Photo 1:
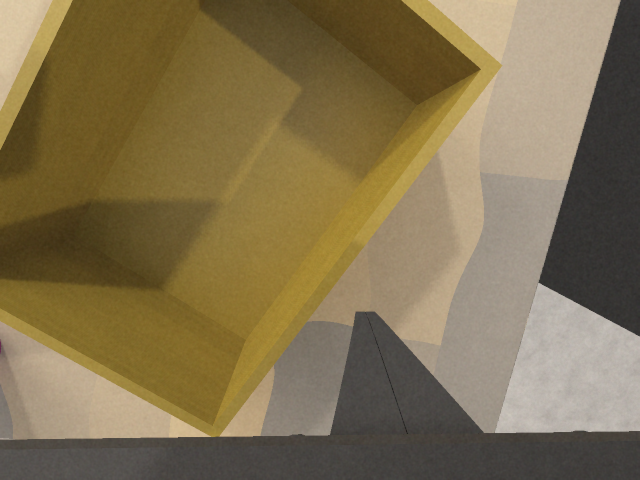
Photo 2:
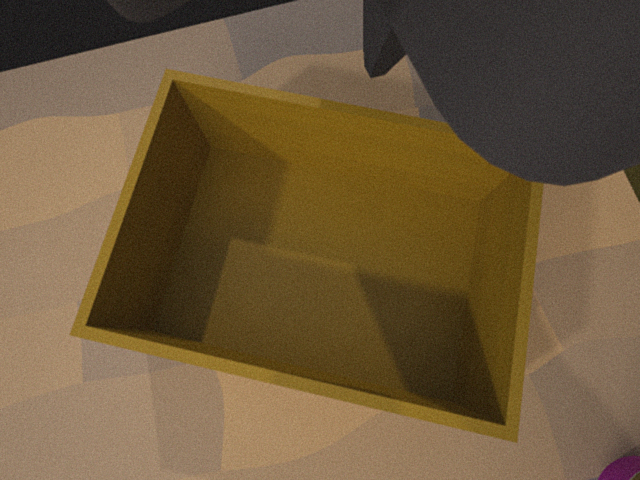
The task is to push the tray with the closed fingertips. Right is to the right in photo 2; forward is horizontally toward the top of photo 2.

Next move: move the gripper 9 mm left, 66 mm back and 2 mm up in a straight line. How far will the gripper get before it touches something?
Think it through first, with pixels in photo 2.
Path of the gripper's tip: (373, 71) to (352, 245)
Height above the table: 62 mm to 64 mm
Nothing is in the way.
Answer: All the way
